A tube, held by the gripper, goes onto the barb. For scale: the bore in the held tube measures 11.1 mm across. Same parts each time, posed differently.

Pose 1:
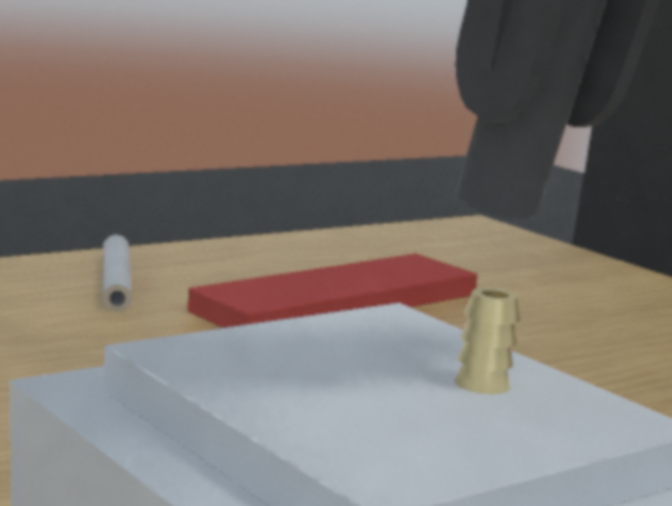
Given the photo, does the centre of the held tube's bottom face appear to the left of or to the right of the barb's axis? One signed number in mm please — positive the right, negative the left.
-2.1

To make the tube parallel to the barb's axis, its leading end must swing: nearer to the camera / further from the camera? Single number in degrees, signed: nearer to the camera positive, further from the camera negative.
8

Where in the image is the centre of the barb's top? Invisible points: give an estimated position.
(495, 294)

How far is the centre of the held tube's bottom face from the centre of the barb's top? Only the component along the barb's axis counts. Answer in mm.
16.4 mm

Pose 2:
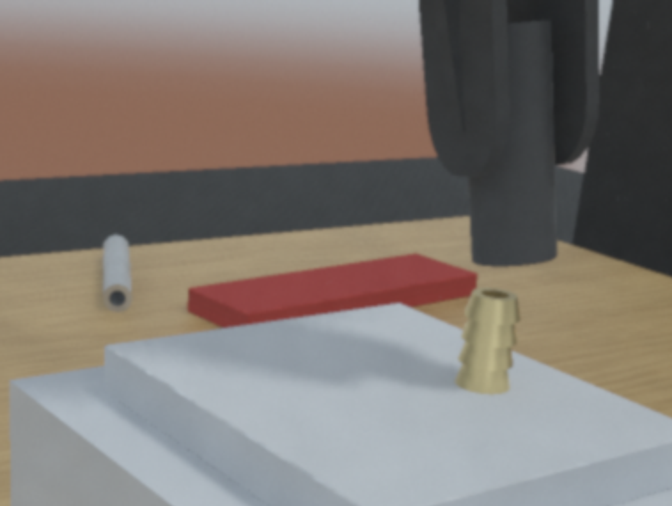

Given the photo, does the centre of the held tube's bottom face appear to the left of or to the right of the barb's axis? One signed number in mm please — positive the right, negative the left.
2.6

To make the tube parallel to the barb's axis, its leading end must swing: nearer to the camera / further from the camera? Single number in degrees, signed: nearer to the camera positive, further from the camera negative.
-4

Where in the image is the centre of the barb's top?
(495, 294)

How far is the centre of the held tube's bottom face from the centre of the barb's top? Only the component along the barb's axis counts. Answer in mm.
6.9 mm

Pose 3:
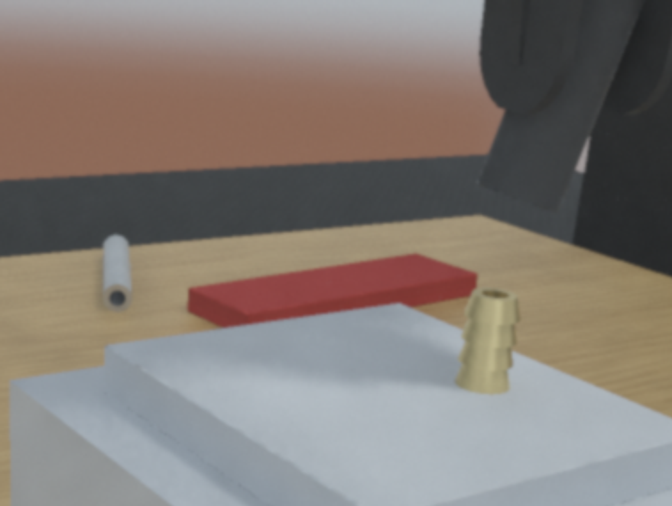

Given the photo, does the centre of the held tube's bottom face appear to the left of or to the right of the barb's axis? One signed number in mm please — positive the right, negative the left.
1.5

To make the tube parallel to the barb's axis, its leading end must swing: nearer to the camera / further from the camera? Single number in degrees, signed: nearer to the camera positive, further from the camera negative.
-10

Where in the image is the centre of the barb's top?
(495, 294)

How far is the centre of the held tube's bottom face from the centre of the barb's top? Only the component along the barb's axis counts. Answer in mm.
18.1 mm

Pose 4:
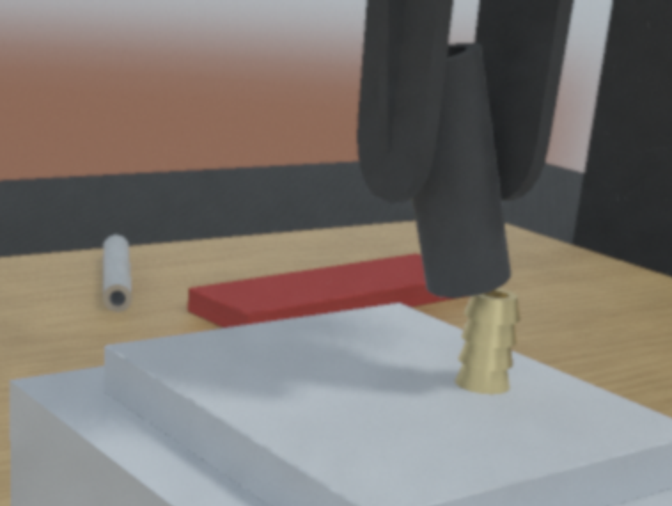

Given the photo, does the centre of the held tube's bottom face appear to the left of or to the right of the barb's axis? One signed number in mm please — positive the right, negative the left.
-5.1

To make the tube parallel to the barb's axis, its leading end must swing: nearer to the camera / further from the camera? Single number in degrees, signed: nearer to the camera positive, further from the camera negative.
6

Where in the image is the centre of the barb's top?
(495, 294)

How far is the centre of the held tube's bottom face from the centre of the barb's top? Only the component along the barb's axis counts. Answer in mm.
2.8 mm

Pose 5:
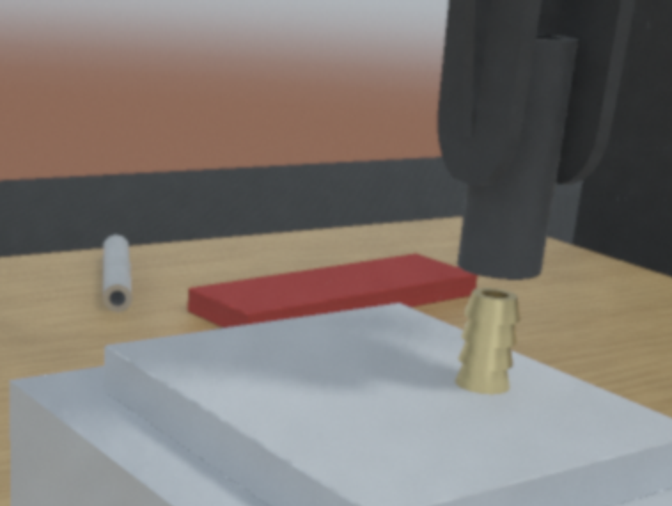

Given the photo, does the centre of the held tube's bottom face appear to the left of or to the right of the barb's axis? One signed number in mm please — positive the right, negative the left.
0.0

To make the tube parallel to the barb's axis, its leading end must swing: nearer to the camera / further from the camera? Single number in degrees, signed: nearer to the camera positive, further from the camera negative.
0

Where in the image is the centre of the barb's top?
(495, 294)

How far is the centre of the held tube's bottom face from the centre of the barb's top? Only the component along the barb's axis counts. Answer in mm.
4.8 mm

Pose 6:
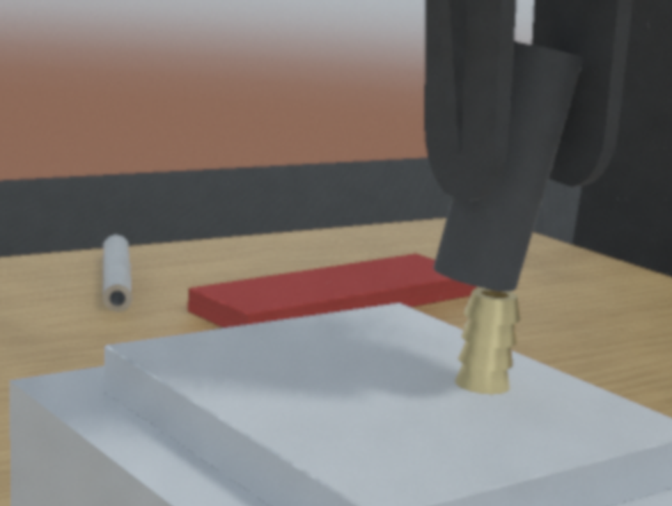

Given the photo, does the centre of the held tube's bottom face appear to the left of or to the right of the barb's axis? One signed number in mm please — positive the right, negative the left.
-4.2

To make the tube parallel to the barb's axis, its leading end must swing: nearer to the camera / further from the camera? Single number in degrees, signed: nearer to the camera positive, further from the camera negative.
-6

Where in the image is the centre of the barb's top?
(495, 294)

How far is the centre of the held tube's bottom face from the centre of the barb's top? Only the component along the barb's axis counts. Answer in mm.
3.8 mm

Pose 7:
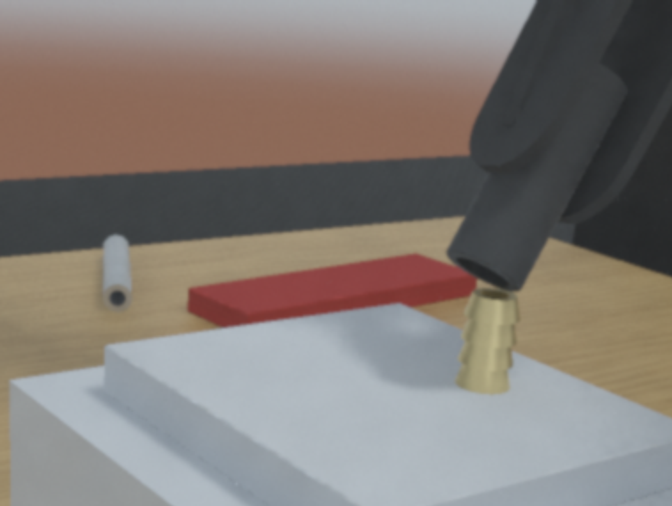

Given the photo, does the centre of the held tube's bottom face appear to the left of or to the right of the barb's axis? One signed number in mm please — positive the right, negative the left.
-2.8

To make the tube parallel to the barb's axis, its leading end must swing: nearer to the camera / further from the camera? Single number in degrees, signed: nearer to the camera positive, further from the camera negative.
-27

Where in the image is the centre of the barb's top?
(495, 294)

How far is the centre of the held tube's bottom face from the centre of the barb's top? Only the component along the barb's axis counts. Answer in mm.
4.3 mm

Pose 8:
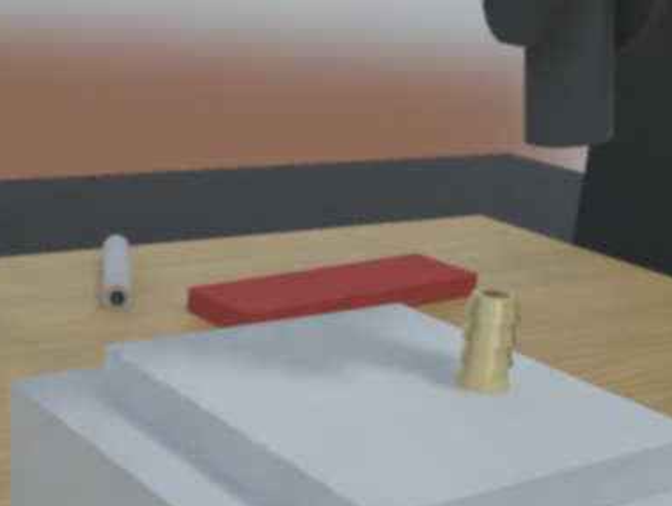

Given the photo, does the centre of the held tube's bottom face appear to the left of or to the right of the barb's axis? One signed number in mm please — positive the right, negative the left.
8.9

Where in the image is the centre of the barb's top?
(495, 294)

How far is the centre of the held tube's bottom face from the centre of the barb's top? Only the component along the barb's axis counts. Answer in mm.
28.5 mm
